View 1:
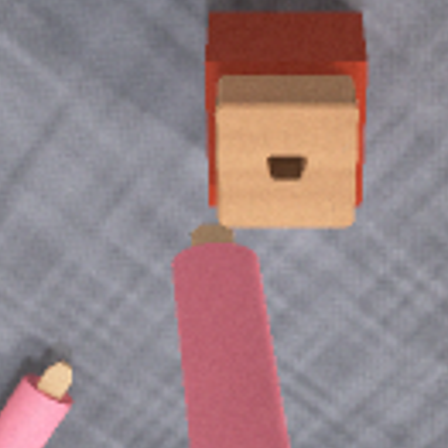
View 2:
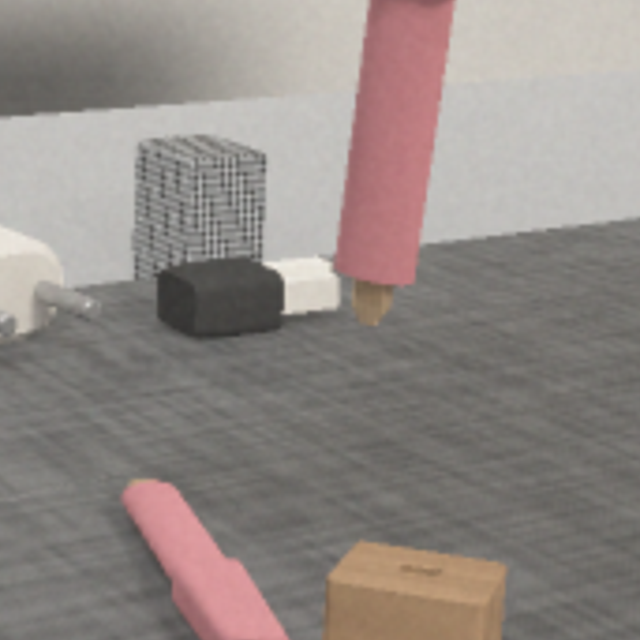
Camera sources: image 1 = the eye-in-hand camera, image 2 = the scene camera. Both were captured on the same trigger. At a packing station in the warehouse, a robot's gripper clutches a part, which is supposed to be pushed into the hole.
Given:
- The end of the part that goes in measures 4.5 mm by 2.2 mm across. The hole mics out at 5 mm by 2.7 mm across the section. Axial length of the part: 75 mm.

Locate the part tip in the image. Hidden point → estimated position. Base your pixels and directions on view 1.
(210, 228)
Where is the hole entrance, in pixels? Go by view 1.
(286, 168)
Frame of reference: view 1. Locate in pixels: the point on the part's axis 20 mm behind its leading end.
(227, 351)
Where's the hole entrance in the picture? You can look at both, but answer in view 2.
(418, 569)
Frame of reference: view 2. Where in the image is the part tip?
(366, 322)
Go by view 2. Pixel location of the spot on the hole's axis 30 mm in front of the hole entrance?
(438, 299)
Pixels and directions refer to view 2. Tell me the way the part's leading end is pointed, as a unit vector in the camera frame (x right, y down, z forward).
[-0.09, 0.93, 0.35]
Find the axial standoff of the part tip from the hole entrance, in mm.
26.0
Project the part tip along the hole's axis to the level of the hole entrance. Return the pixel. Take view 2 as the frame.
(350, 551)
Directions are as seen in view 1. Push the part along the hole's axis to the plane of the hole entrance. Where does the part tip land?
(219, 144)
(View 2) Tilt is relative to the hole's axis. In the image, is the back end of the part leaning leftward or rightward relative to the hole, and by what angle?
Rightward, 4°
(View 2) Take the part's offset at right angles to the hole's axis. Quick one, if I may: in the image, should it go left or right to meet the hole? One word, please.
right
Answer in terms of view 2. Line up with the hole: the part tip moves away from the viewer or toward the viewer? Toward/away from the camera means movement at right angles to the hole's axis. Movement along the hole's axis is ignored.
Toward
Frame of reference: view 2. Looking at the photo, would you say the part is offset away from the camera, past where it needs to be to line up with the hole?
Yes
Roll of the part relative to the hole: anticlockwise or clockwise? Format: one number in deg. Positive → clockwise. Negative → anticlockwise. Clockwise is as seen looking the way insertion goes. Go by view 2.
0
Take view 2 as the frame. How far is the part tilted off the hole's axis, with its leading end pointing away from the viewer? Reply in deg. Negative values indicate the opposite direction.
14
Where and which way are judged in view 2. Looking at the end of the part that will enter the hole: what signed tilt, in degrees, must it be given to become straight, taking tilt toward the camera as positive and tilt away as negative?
14°
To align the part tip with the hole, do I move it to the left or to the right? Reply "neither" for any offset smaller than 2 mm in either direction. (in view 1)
Right
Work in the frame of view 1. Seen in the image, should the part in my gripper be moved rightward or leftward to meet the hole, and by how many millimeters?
Rightward, 8.3 mm
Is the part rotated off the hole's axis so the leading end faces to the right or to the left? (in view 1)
Left
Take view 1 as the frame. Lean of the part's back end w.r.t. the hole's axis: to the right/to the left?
Right
